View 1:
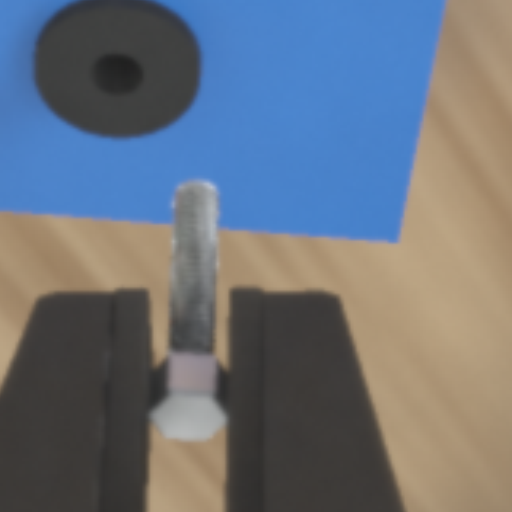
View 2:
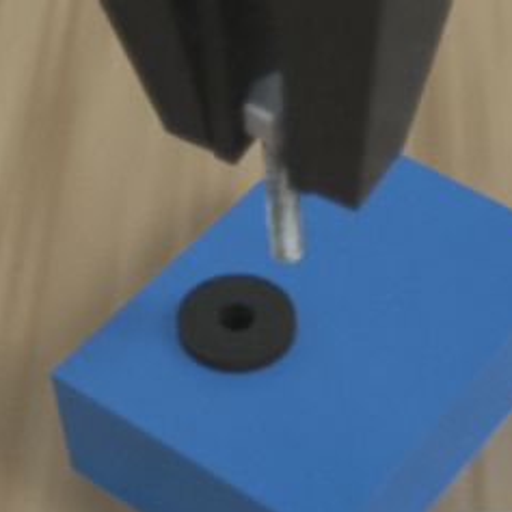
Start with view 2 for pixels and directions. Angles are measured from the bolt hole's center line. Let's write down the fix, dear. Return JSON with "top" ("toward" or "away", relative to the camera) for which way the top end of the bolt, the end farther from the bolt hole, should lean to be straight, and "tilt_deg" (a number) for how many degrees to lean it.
{"top": "away", "tilt_deg": 4}
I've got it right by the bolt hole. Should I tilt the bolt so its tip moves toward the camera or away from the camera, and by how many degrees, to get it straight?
Tip toward the camera, 4°
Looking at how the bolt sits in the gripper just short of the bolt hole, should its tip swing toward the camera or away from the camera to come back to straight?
Its tip should swing 4° toward the camera.
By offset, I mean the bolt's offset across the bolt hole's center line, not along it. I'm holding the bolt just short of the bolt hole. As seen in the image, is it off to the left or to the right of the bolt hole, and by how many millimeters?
To the right, 5 mm
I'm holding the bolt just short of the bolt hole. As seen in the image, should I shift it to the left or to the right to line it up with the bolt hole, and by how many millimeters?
To the left, 5 mm
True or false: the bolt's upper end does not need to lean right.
false
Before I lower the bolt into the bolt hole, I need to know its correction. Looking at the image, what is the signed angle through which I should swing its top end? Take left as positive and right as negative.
-2°
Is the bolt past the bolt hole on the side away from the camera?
No
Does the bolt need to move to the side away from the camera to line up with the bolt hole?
Yes
